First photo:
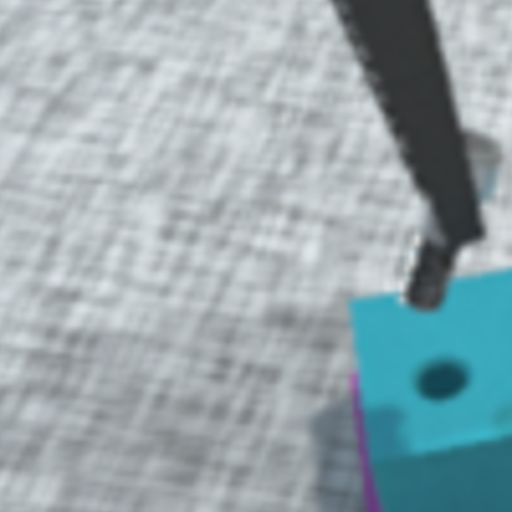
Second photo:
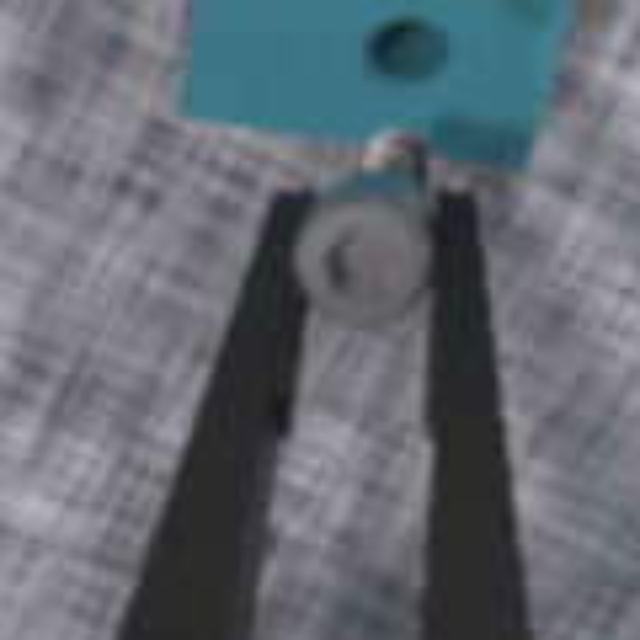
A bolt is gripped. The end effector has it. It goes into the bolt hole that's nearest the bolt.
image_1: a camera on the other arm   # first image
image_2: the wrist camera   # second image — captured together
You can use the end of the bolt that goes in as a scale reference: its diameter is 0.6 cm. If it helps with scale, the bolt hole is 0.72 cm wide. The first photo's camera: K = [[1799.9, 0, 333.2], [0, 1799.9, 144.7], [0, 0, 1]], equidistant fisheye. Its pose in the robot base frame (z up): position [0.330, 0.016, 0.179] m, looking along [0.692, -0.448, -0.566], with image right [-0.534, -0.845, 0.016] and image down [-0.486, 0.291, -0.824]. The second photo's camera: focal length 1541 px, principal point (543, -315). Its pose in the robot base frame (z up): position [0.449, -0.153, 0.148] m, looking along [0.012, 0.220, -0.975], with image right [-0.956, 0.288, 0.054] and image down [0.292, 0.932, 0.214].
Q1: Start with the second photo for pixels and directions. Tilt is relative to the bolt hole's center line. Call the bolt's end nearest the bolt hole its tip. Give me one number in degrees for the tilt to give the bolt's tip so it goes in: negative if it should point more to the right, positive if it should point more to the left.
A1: +4°

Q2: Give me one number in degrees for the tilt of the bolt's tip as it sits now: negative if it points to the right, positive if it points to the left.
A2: -4°

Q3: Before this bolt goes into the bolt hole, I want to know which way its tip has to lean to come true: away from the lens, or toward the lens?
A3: Toward the lens

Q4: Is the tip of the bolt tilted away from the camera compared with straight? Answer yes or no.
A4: yes

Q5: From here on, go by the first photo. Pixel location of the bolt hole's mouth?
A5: (440, 378)

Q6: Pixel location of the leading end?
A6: (420, 301)

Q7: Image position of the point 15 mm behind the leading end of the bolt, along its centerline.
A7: (452, 202)

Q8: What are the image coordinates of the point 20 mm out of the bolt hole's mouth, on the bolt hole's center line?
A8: (416, 264)

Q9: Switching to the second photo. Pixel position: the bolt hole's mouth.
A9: (410, 57)

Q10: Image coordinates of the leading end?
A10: (395, 165)

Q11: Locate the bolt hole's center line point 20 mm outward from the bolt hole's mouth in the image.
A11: (393, 217)

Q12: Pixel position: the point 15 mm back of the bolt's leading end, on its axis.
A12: (376, 223)

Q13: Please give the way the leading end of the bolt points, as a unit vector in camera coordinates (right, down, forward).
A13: [0.00, 0.03, 1.00]

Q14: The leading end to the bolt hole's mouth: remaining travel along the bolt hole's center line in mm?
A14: 13.7 mm

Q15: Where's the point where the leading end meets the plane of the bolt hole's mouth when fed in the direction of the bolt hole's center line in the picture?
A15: (407, 61)

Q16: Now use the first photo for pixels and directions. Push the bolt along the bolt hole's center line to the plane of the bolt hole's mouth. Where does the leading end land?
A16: (437, 377)

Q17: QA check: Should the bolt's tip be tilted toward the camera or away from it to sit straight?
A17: The tip should be tilted 6° away from the camera.

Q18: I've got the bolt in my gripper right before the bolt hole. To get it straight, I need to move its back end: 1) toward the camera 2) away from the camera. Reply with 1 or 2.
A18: 1
